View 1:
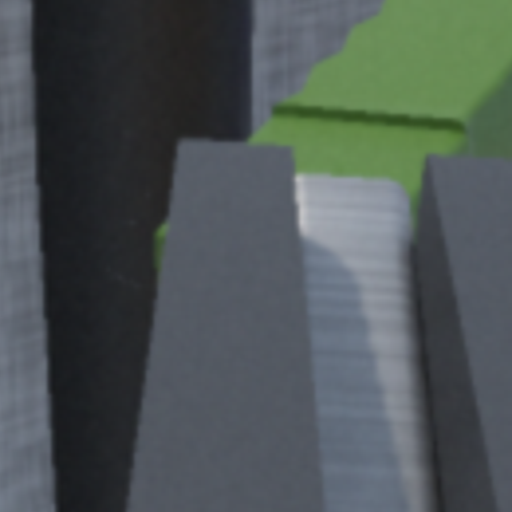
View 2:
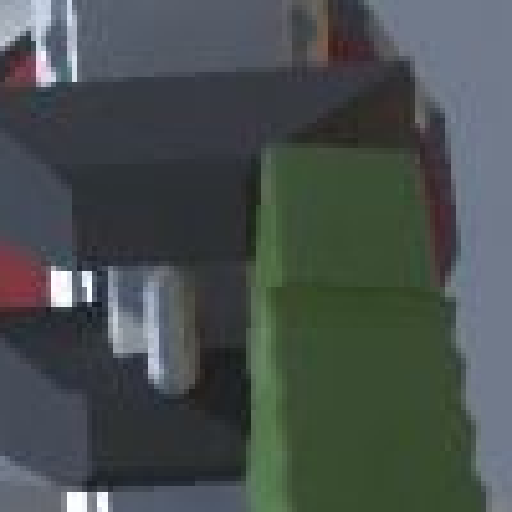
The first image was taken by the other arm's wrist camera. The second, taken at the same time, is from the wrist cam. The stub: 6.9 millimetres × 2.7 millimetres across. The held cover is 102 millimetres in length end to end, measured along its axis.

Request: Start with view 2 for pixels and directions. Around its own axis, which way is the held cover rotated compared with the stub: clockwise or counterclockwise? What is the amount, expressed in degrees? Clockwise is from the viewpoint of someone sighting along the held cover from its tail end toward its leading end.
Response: 7.6° clockwise
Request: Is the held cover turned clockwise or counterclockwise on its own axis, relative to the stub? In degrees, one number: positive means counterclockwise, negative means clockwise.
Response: -7.6
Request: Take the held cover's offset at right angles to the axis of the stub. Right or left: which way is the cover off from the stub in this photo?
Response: It's off to the right.
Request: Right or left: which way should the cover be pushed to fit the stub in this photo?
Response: It should be pushed to the left.
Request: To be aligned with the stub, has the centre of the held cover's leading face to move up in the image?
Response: no
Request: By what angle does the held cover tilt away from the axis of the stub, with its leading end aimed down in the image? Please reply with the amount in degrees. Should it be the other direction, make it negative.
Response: -21.7
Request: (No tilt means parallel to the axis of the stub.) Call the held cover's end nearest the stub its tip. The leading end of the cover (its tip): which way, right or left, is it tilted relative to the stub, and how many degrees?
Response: Left, 2.1°
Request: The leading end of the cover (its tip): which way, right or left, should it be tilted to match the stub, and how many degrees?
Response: Right, 2.1°
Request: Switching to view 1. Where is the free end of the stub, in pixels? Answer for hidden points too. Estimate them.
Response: [343, 195]
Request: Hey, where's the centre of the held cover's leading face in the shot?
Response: [261, 311]
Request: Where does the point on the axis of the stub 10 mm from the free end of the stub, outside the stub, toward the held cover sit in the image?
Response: [338, 116]
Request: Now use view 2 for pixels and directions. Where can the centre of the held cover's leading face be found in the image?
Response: [332, 255]
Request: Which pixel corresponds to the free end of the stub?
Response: [171, 332]
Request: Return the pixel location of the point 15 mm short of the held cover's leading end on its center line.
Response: [346, 375]
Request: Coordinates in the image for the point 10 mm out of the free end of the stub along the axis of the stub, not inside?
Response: [167, 342]
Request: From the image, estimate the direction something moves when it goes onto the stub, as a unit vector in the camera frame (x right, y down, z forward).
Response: [0.02, -0.27, 0.96]
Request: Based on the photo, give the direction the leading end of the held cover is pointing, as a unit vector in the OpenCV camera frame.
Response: [-0.02, -0.61, 0.79]
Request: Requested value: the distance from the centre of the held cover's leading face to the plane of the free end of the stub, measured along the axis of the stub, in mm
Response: 3.6
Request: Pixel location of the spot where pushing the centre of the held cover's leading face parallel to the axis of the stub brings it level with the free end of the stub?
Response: [331, 253]
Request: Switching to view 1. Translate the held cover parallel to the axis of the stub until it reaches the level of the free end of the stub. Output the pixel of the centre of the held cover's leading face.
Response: [261, 342]
